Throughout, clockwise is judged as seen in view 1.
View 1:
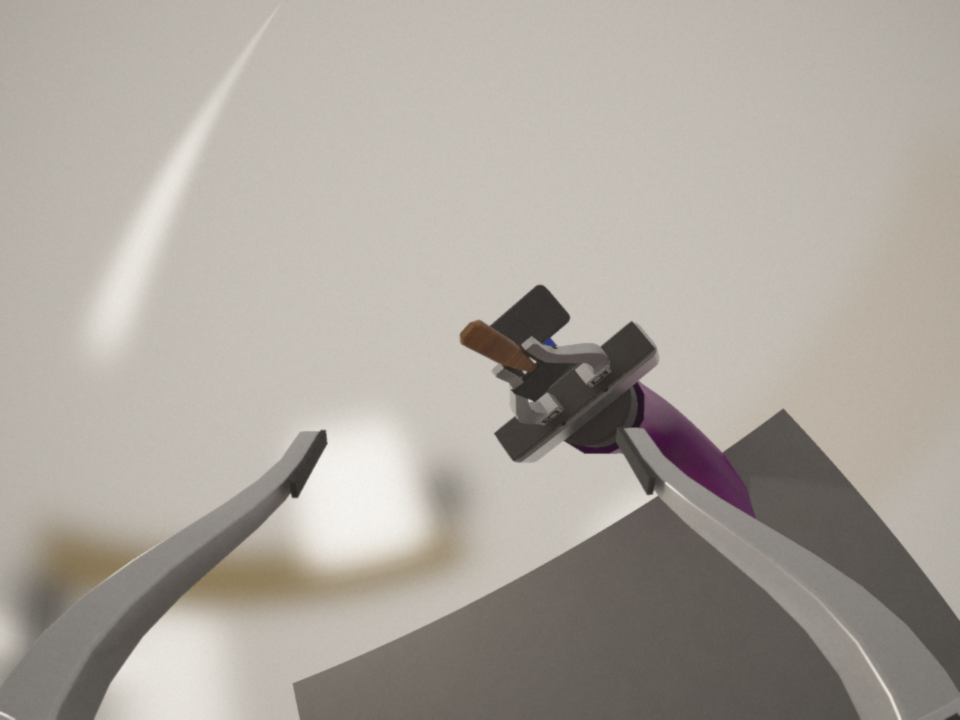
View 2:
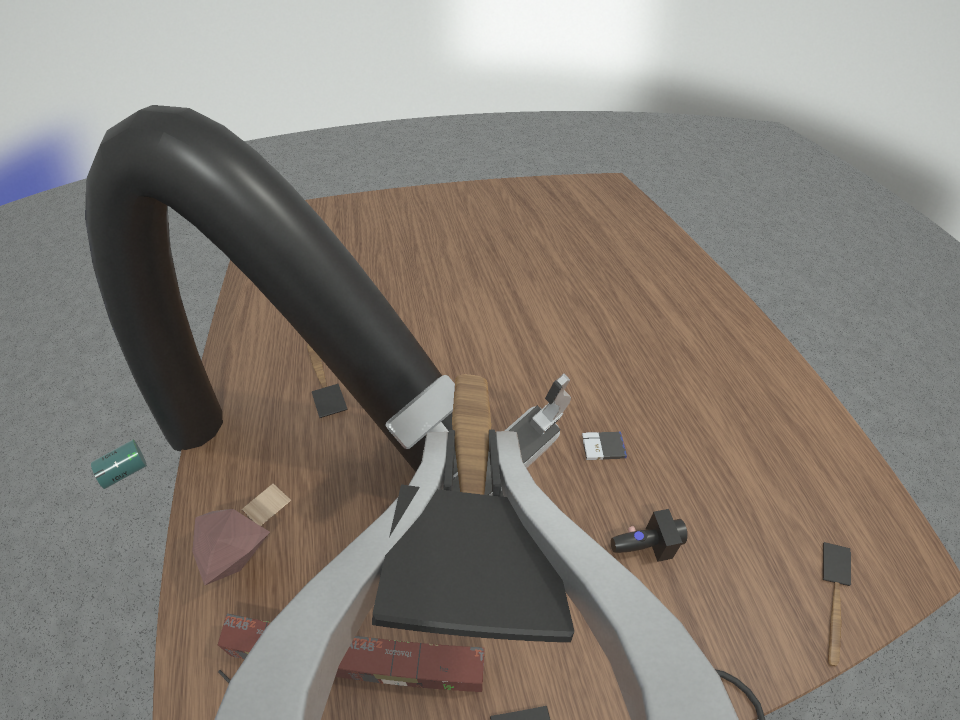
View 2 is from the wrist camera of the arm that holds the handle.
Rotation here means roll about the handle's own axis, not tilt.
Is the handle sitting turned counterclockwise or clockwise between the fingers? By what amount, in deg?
8.3° counterclockwise
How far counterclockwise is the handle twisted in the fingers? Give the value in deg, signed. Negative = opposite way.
8.3
